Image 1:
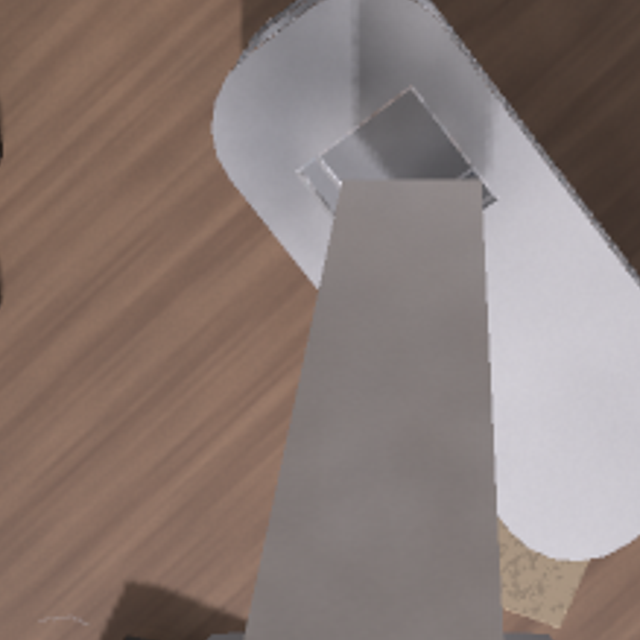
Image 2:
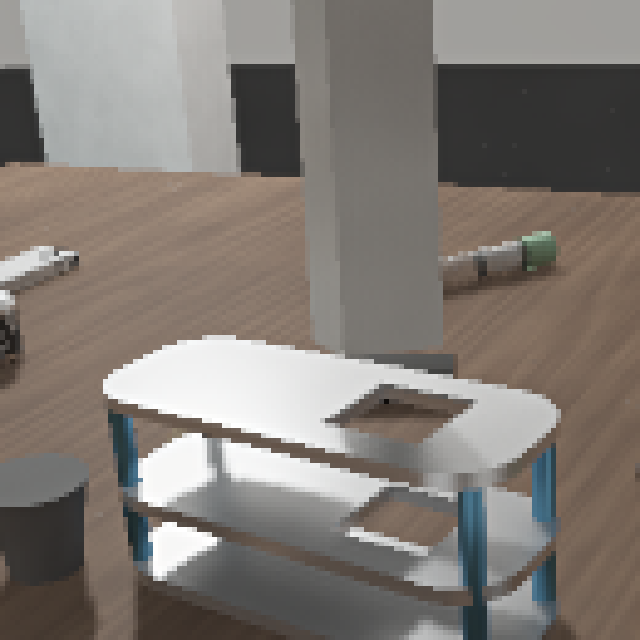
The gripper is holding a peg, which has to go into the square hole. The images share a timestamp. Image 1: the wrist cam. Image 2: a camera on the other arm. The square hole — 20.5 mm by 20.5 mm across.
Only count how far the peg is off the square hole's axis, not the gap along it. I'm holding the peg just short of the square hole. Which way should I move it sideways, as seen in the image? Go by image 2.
Right.

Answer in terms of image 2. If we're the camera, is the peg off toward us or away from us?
away from us

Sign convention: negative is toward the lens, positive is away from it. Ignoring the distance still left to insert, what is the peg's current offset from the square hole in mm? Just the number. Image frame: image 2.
5

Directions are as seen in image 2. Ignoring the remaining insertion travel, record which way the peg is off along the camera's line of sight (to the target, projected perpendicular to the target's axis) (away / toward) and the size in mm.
Away, 5 mm

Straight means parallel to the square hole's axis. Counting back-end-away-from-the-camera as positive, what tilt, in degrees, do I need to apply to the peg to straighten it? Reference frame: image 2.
-9 degrees
